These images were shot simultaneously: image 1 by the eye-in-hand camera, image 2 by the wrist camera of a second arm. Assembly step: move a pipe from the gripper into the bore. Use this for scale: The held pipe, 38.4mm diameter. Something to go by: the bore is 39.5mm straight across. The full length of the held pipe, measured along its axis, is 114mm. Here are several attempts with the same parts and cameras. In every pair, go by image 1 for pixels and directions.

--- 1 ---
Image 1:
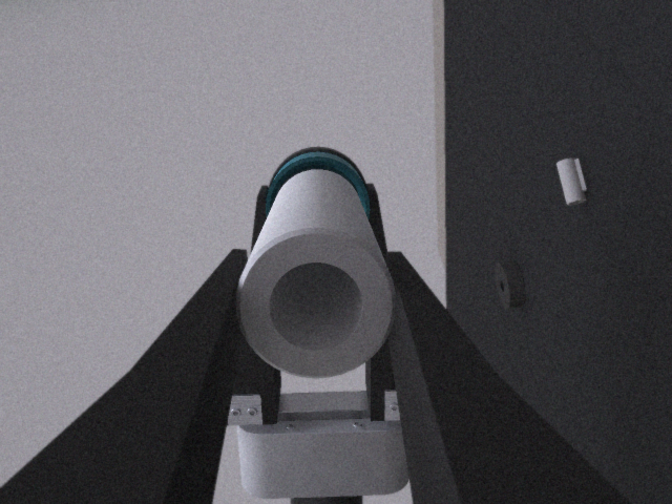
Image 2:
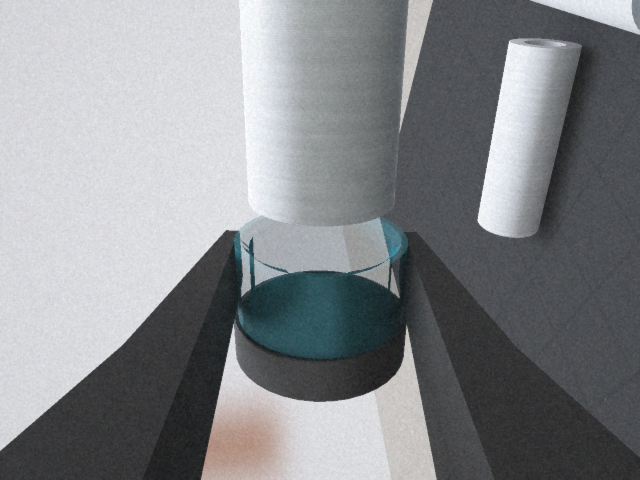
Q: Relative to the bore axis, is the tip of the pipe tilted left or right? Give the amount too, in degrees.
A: 0 degrees
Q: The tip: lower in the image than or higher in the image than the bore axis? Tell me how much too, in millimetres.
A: 0 mm
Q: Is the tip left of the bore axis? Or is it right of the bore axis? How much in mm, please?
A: 0 mm
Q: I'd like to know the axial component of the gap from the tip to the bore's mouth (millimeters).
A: 11 mm

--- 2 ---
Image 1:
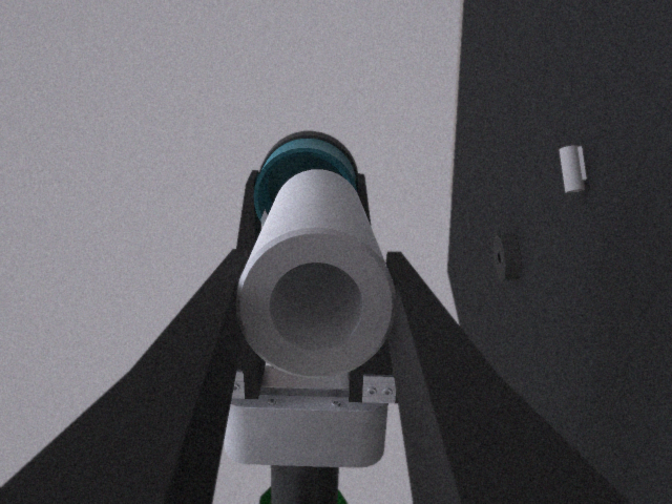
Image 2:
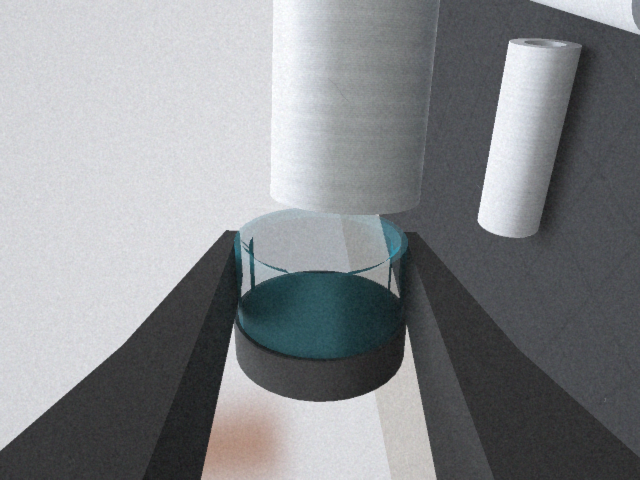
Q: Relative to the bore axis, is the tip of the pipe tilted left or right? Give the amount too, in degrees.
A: left, 1 degree
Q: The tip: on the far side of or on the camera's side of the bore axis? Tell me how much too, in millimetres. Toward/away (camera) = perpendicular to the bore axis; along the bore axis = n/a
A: far side, 2 mm
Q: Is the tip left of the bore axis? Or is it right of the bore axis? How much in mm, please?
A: right, 6 mm
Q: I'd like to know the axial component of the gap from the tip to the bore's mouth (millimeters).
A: 13 mm
